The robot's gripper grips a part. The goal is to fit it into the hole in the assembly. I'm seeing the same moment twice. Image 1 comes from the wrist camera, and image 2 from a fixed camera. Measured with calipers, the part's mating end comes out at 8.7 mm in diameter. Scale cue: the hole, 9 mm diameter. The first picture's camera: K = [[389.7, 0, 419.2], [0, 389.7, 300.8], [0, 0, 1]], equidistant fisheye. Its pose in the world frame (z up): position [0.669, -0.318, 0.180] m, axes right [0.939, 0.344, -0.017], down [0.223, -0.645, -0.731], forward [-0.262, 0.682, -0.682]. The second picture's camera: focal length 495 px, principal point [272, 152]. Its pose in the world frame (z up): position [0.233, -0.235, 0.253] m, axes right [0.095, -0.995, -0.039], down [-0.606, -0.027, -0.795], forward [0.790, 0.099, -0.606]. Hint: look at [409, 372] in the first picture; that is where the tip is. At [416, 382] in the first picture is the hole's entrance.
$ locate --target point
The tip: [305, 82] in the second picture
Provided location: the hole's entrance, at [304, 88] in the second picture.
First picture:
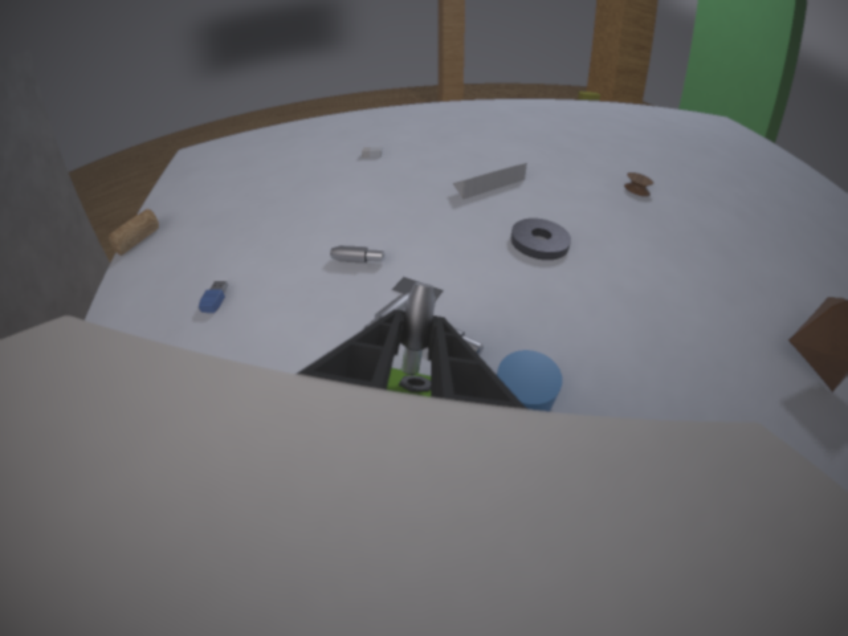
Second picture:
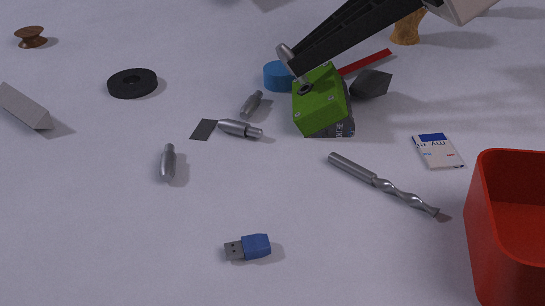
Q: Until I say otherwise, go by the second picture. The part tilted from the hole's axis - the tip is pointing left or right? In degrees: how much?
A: 2° right
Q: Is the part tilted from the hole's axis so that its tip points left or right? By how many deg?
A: 2° right
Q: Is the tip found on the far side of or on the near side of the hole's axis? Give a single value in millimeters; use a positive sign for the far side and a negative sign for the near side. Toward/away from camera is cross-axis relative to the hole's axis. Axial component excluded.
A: -3.8
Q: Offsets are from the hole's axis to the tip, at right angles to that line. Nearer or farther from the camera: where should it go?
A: farther
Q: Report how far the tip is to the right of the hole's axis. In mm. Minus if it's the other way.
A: 3.3
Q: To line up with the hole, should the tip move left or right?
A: Left
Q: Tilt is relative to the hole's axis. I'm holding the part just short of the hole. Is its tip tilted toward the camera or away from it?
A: Toward the camera.
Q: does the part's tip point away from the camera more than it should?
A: no
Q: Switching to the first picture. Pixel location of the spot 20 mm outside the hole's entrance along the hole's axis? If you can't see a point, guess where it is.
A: [421, 343]
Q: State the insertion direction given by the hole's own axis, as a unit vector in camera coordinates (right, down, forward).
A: [-0.12, 0.96, 0.24]
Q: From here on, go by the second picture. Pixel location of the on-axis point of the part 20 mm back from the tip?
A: [293, 65]
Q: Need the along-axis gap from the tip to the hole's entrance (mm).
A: 6.2
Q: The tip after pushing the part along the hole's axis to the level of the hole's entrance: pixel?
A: [308, 87]
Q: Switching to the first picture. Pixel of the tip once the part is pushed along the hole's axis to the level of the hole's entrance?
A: [408, 384]
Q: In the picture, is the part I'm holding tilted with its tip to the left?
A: Yes
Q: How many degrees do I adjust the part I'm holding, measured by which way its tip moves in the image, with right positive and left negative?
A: 2°
